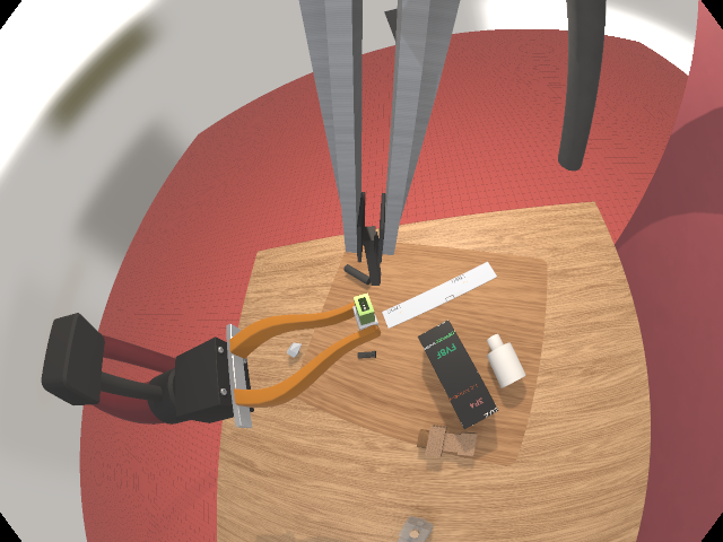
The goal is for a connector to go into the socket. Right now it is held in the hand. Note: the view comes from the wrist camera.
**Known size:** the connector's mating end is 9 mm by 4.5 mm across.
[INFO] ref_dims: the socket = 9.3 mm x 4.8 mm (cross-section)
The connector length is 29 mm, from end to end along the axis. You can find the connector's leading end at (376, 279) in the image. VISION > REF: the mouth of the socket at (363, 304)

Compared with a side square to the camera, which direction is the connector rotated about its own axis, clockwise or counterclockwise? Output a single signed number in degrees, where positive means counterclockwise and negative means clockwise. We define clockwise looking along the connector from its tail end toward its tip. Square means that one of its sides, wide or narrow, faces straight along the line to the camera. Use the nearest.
-10.2
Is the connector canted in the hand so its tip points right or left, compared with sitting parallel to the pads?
Right
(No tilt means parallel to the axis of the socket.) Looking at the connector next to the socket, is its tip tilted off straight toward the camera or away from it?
Its tip is tilted off toward the camera.
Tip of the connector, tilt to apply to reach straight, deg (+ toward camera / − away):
-8.5°
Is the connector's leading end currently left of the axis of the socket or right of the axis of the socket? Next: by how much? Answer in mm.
Right, 8 mm
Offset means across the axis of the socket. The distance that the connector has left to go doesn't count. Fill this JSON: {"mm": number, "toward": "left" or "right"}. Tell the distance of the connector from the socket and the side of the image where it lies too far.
{"mm": 8, "toward": "right"}
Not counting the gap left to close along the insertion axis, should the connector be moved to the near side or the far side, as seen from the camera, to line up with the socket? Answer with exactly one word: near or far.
far
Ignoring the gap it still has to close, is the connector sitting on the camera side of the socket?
Yes
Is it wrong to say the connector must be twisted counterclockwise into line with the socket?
No
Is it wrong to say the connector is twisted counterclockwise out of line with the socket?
Yes
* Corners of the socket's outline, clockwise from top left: (357, 299), (365, 296), (370, 309), (362, 312)
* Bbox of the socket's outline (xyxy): [357, 296, 370, 312]
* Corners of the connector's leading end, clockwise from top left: (372, 273), (381, 272), (380, 285), (371, 286)
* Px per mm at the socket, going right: 1.7
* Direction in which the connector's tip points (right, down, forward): [0.15, 0.71, 0.69]
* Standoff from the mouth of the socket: 27 mm
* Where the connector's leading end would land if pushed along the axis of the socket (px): (377, 306)
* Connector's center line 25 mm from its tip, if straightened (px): (374, 245)
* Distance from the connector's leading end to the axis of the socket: 8 mm
